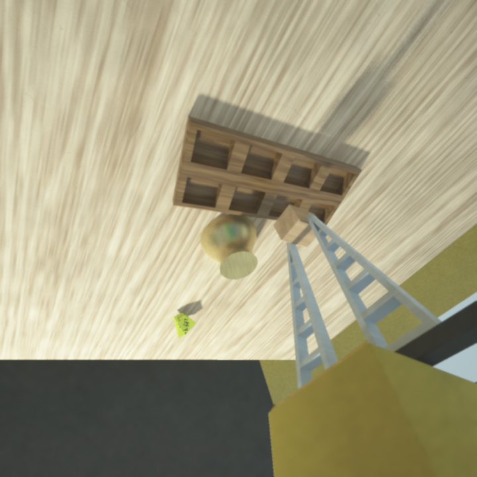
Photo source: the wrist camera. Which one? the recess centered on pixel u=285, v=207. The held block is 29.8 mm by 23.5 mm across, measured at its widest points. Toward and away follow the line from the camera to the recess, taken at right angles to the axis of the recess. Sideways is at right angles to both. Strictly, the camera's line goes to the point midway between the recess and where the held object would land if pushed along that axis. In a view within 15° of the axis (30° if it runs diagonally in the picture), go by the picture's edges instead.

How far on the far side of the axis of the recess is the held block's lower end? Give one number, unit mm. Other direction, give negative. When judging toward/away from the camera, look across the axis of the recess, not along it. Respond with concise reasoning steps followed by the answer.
Leading end at (293, 218), recess at (285, 207)
Gap along the axis ≈ 35.8 mm
Pushed straight in, it lands at (277, 198)
Its miss has a component of 12.0 px closer to the camera
Scale that way ≈ 0.75 px/mm
Offset = 12.0 / 0.75 = 16.0 mm
Answer: -16.0

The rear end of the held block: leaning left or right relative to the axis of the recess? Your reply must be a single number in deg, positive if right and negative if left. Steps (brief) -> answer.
Leading end at (293, 218)
20 mm back along its center line: (303, 234)
If it were straight, that would be at (303, 232)
The difference has a component of 1.5 px left
At about 1.26 px/mm, that's 1.5 / 1.26 = 1.2 mm
Its rear end leans asin(1.2 / 20) = 3° that way, so its leading end points right
Answer: -3

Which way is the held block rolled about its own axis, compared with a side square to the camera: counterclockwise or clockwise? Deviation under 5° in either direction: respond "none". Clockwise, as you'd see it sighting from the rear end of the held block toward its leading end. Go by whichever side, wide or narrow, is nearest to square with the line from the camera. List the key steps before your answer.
Across its leading end, its midline runs from (285, 227) to (301, 209)
Square to the camera, that would run from (282, 225) to (304, 211)
So it's rolled about 27° counterclockwise
Answer: counterclockwise

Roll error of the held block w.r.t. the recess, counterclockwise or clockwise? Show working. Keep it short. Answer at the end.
Across its leading end, its midline runs from (285, 227) to (301, 209)
Matched to the recess, that would run from (287, 228) to (299, 208)
So it's rolled about 10° clockwise
Answer: clockwise

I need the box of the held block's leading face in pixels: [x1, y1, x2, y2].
[274, 204, 312, 231]

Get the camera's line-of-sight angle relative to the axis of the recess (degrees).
41

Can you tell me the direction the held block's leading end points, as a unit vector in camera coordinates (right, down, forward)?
[-0.24, -0.68, 0.69]
